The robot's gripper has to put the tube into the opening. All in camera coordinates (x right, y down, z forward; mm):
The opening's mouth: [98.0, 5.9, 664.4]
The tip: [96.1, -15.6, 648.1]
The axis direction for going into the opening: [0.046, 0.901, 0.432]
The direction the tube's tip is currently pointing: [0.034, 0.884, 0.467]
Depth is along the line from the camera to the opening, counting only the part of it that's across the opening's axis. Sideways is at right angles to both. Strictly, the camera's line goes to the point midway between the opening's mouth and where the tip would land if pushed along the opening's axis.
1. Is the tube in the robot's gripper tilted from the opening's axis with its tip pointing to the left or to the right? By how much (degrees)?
1° left

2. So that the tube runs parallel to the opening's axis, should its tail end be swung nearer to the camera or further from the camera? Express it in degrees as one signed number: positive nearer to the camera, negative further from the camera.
-2

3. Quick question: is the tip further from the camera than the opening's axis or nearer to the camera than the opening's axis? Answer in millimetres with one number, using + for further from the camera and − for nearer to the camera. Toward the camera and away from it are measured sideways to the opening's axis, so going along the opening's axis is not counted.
-5.4
